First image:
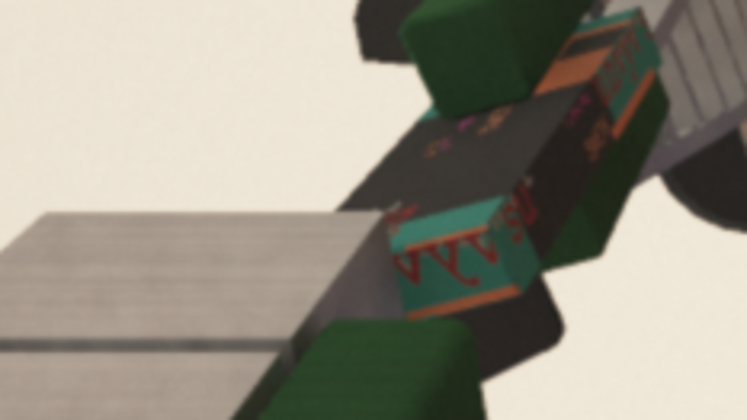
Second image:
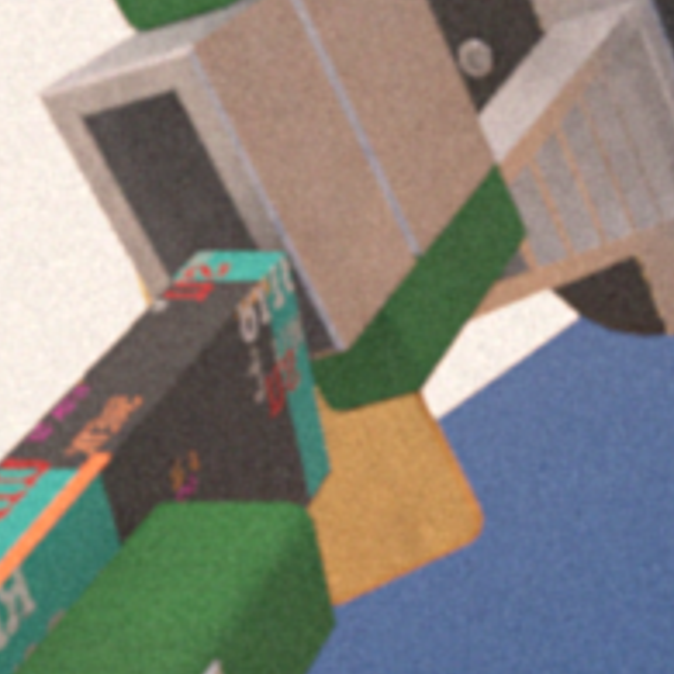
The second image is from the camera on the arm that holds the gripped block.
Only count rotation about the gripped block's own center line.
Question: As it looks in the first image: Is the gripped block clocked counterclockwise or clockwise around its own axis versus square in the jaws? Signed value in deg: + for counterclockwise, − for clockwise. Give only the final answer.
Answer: 0

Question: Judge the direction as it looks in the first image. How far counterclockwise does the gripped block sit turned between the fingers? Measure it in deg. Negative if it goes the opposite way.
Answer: 0

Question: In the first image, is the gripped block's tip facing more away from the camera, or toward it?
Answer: Toward
